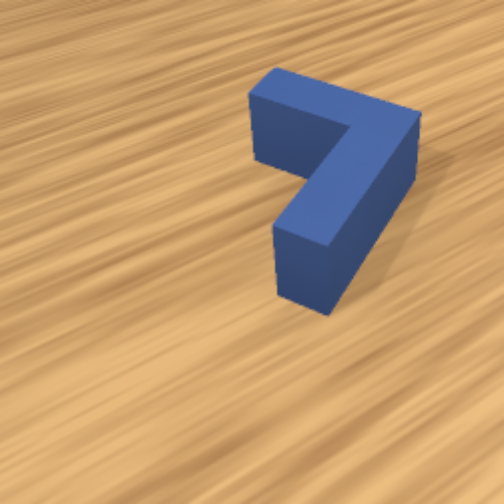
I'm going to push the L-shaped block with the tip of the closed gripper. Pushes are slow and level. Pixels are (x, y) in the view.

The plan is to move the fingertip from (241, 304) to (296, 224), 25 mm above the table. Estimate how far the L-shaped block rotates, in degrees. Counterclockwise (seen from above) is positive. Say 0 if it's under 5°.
0

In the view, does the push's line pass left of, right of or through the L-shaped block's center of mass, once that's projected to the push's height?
Through it

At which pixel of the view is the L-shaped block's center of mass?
(336, 172)

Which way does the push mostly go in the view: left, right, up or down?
up
